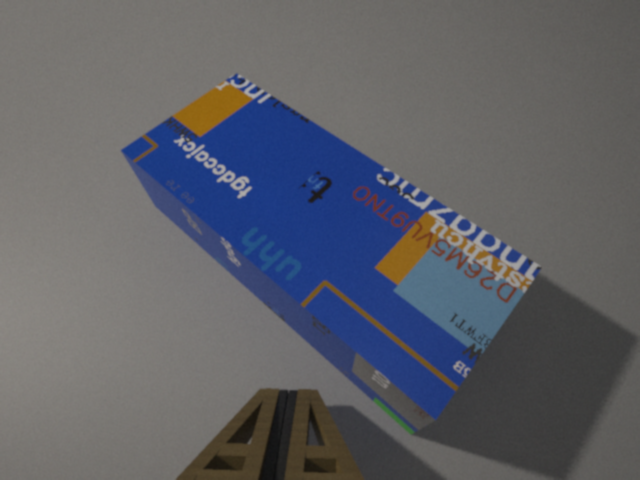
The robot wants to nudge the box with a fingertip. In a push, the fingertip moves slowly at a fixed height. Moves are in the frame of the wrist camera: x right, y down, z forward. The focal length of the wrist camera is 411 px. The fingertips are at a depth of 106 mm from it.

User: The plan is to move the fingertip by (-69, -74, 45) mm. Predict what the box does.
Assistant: It slides along with almost no turn.
